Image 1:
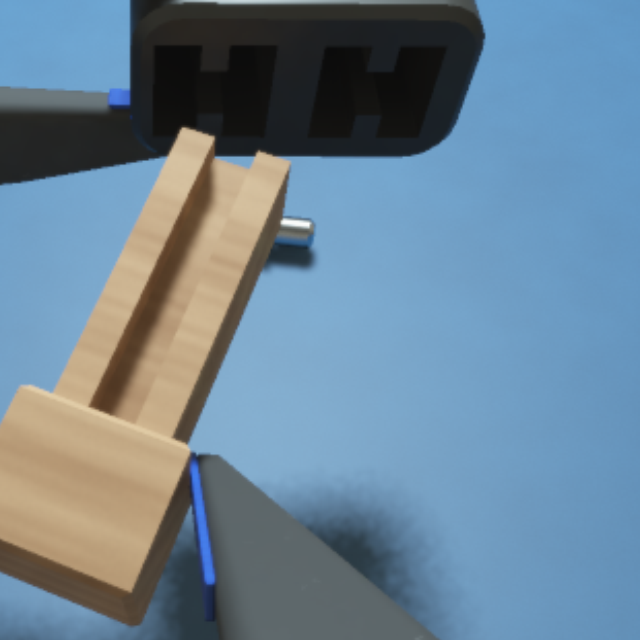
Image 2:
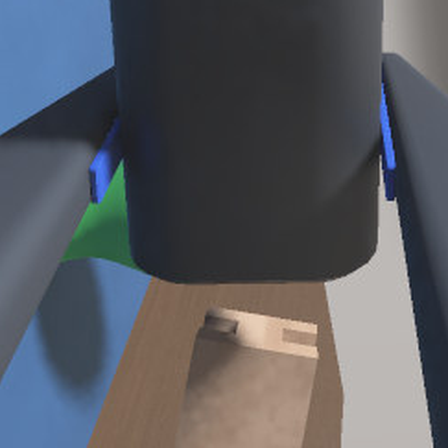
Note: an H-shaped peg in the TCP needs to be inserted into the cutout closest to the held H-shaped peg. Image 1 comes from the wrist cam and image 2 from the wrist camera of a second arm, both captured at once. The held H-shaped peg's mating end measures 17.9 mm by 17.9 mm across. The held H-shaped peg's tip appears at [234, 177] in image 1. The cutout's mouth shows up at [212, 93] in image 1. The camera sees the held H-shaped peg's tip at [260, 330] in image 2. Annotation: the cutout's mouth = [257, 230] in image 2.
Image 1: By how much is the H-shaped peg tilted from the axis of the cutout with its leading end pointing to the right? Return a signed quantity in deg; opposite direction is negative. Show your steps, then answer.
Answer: Leading end at [234, 177]
50 mm back along its center line: [111, 446]
If it were straight, that would be at [256, 445]
The difference has a component of 148.2 px to the left
At about 7.09 px/mm, that's 148.2 / 7.09 = 20.9 mm
Its back end leans asin(20.9 / 50) = 25° that way, so its leading end points to the right
So: 25
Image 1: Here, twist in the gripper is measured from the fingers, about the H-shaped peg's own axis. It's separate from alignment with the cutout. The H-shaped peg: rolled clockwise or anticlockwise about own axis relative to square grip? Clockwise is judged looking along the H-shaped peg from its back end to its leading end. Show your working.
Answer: Across its leading end, its midline runs from [183, 160] to [286, 194]
Square in the fingers, that would run from [183, 159] to [286, 195]
So it's rolled about 2° anticlockwise
So: anticlockwise
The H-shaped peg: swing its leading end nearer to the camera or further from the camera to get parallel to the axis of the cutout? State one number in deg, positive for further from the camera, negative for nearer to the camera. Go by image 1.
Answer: 8
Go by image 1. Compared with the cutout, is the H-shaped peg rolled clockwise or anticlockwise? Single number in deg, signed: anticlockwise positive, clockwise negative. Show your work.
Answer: Across its leading end, its midline runs from [183, 160] to [286, 194]
Matched to the cutout, that would run from [183, 159] to [286, 194]
So it's rolled about 1° anticlockwise
So: 1
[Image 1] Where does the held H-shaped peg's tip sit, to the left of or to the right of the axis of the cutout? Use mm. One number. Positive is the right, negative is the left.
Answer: 2.6
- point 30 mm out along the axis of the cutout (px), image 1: [221, 224]
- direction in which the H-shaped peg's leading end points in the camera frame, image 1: [0.38, -0.86, 0.35]
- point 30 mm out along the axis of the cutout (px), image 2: [262, 397]
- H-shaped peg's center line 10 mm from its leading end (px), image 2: [247, 396]
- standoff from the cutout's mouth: 19.6 mm
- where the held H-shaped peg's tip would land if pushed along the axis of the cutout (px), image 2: [257, 220]
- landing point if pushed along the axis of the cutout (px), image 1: [227, 94]
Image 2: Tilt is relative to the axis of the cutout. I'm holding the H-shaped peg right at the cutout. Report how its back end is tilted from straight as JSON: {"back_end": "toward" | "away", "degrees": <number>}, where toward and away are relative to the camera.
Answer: {"back_end": "toward", "degrees": 23}
